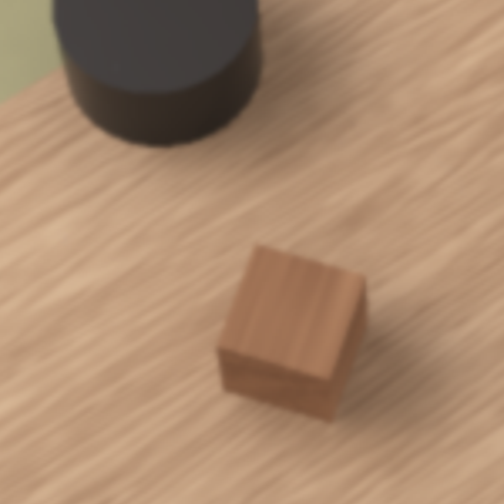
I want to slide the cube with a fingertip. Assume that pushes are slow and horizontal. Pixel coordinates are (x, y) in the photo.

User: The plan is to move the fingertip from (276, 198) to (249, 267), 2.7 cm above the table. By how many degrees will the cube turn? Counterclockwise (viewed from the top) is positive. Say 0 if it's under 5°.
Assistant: 27
